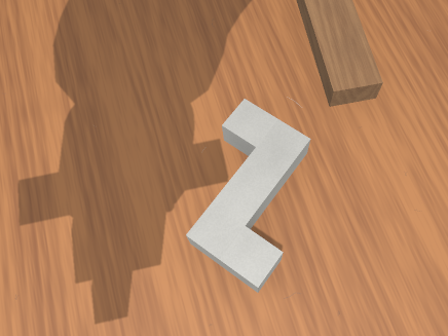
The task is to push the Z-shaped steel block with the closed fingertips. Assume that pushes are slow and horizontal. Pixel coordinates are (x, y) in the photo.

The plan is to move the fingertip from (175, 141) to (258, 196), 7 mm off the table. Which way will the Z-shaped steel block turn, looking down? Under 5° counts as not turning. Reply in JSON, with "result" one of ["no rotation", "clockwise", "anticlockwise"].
{"result": "no rotation"}
